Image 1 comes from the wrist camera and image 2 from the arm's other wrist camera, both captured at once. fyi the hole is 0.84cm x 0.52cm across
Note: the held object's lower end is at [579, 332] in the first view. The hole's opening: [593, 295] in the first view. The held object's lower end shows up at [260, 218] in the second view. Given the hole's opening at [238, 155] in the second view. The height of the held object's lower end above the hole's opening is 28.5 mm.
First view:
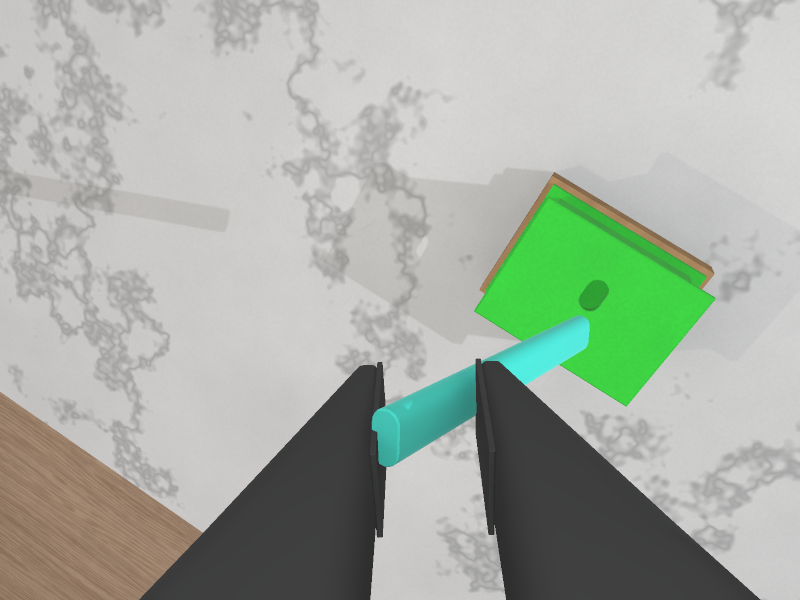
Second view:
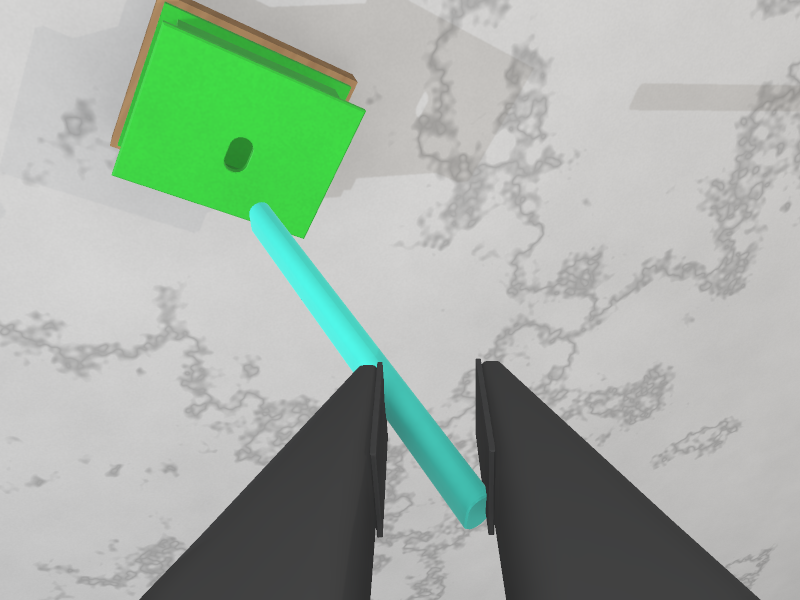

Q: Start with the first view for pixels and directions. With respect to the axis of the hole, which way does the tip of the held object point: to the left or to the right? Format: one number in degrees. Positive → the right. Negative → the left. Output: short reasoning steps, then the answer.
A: Tip at [579, 332]
50 mm back along its center line: [466, 393]
If it were straight, that would be at [562, 462]
The difference has a component of 102.8 px to the left
At about 7.08 px/mm, that's 102.8 / 7.08 = 14.5 mm
Its back end leans asin(14.5 / 50) = 17° that way, so its tip points to the right
So: +17

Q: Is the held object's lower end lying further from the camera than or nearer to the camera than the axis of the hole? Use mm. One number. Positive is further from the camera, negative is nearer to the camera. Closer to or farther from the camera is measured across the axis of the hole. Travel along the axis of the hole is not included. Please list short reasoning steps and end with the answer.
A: The first view: tip at [579, 332], hole at [593, 295]
The second view: tip at [260, 218], hole at [238, 155]
Let g be the gap along the axis, d the offset away from the first view's camera, and s the offset to the right in the first view
s ≈ -2.1 mm
In the first view it looks 7.8 mm out along the axis: 0.32 g + 0.95 d + 0.02 s = 7.8
In the second view it looks 12.0 mm out along the axis: 0.38 g - 0.92 d - 0.03 s = 12.0
Solving: g = 28.3 mm, d = -1.3 mm
So: -1.3

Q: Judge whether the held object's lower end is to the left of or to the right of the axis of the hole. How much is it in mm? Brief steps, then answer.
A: Tip at [579, 332], hole at [593, 295]
Gap along the axis ≈ 28.5 mm
Pushed straight in, it lands at [585, 290]
Its miss has a component of 8.8 px to the left
Scale that way ≈ 4.26 px/mm
Offset = 8.8 / 4.26 = 2.1 mm
So: Left, 2.1 mm

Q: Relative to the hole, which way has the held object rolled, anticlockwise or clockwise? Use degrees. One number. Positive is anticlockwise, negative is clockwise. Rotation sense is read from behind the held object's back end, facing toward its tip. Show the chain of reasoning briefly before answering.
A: Across its tip, its midline runs from [577, 350] to [580, 315]
Matched to the hole, that would run from [569, 346] to [589, 319]
So it's rolled about 30° anticlockwise
So: +30

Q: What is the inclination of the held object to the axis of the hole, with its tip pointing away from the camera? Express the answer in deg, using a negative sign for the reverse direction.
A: +9

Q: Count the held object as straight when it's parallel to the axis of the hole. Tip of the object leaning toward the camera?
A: No
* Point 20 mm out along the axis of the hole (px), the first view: [590, 324]
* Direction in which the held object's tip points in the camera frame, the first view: [0.54, -0.14, 0.83]
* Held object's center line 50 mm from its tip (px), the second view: [393, 398]
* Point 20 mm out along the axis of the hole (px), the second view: [245, 194]
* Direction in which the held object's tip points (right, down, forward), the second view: [-0.52, -0.60, 0.61]
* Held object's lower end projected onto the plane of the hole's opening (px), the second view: [248, 159]
